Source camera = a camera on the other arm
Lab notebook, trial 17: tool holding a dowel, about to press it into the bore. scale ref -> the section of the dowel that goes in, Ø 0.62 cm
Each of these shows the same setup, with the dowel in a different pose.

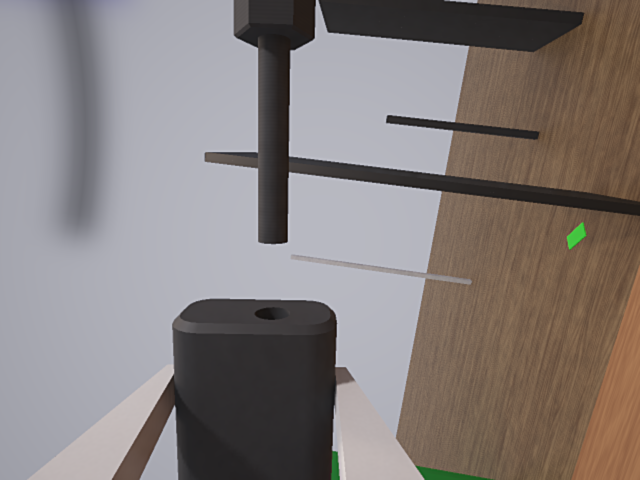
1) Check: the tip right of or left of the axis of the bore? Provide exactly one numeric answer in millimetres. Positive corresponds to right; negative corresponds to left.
0.0
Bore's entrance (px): [272, 313]
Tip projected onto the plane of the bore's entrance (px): [272, 313]
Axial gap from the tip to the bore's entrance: 15.7 mm

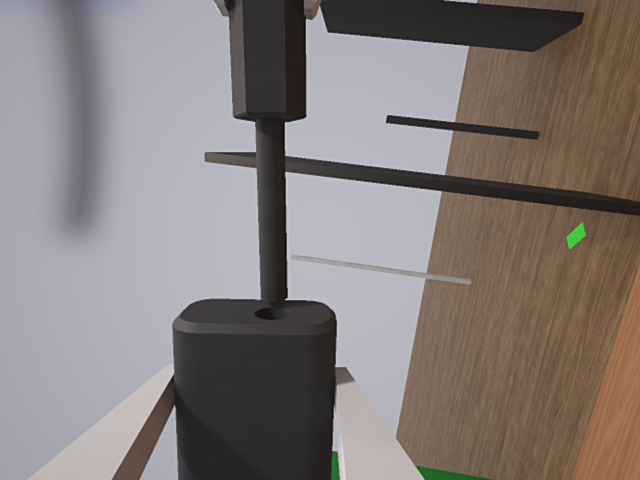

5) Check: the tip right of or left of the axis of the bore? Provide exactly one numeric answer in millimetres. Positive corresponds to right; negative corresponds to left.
0.4
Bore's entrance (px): [272, 313]
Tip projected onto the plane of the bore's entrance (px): [274, 304]
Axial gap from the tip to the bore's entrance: 1.7 mm

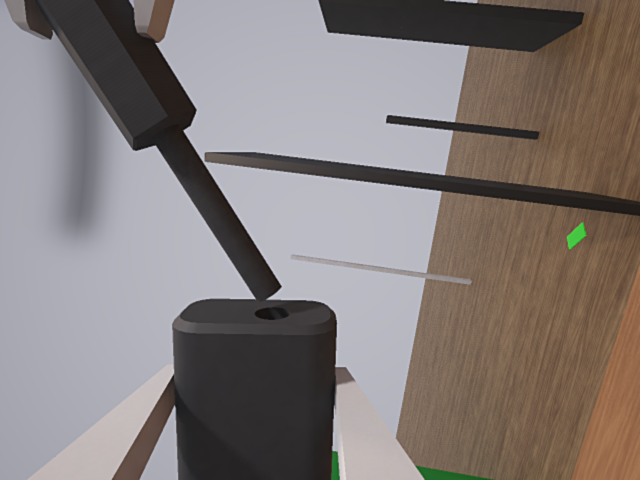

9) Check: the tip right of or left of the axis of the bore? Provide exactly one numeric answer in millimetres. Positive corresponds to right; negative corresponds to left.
-0.6
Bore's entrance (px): [272, 313]
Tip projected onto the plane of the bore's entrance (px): [269, 310]
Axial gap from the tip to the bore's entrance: 3.9 mm

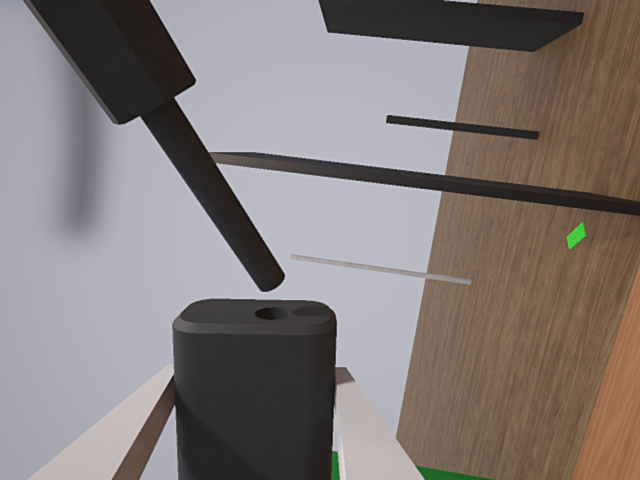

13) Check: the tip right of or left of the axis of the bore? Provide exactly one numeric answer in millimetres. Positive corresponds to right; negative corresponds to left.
-0.1
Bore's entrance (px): [272, 313]
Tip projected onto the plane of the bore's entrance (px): [271, 315]
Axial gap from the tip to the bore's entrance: 7.5 mm

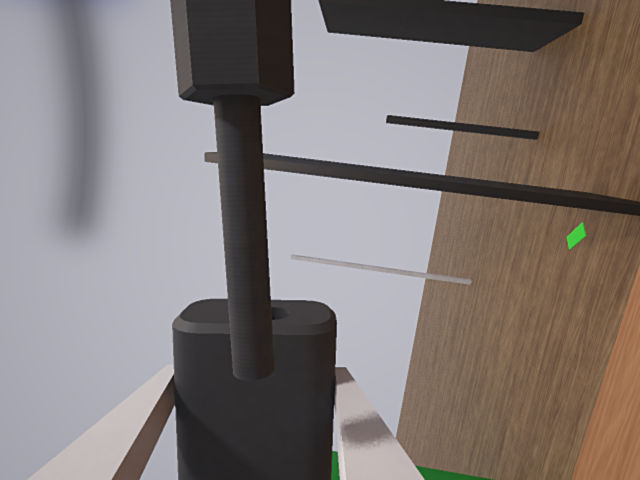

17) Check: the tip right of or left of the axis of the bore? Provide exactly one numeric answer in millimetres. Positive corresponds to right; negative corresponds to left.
-3.2
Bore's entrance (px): [272, 313]
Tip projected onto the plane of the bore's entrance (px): [253, 371]
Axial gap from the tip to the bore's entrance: 0.3 mm

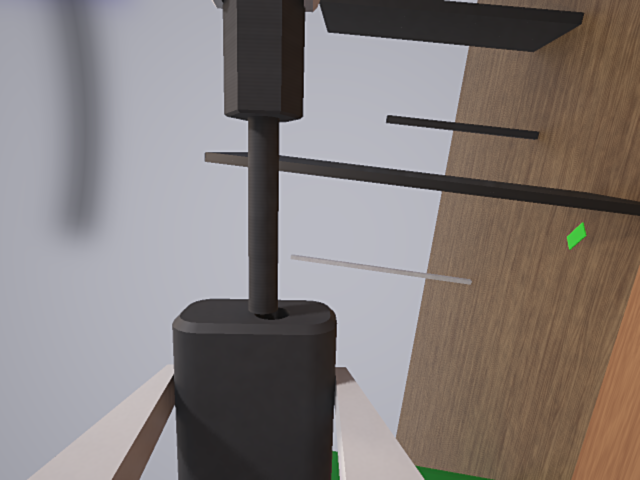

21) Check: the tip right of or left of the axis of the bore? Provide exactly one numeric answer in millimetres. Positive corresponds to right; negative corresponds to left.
-2.0
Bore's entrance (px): [272, 313]
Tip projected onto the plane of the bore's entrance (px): [263, 313]
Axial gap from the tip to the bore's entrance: 1.1 mm

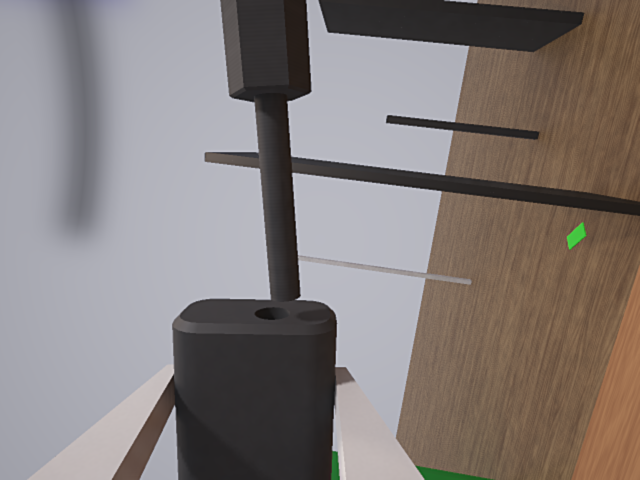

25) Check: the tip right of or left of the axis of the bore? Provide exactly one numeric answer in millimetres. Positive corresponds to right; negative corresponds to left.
2.8
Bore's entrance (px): [272, 313]
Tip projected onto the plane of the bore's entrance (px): [285, 319]
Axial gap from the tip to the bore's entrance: 4.8 mm
